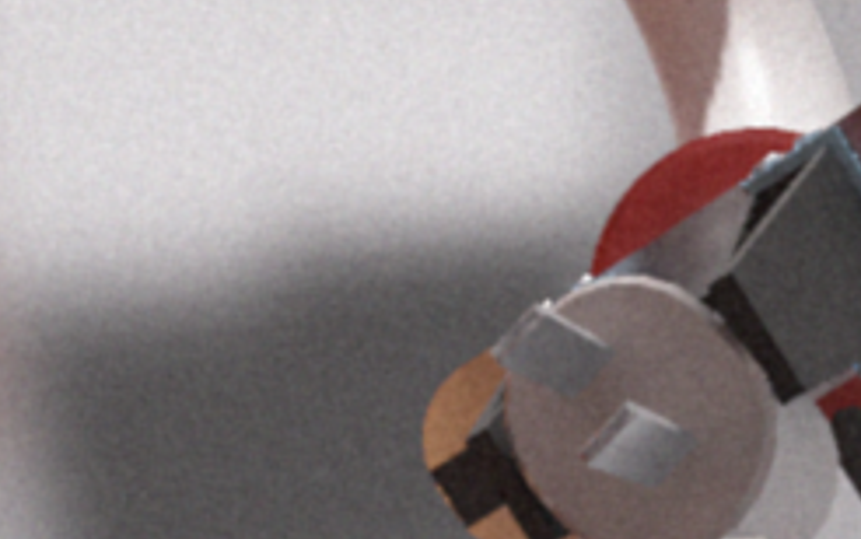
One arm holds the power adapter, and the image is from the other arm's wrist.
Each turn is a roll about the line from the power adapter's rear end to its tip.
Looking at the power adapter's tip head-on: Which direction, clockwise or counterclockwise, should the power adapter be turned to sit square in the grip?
clockwise
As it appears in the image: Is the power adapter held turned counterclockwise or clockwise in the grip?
counterclockwise
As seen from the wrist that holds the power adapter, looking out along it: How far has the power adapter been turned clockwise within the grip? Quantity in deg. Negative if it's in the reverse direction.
15
